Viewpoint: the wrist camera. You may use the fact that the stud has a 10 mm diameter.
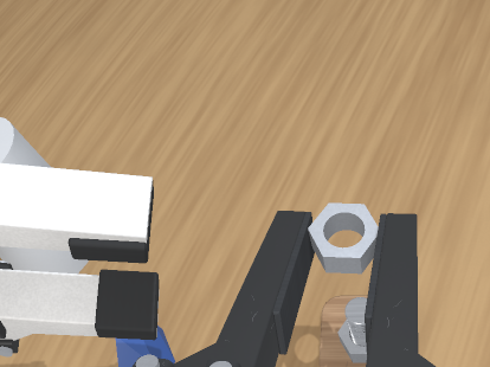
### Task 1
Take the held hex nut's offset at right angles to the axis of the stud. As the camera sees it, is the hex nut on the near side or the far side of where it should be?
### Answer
the near side
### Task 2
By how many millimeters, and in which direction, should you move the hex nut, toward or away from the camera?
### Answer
1.2 mm away from the camera
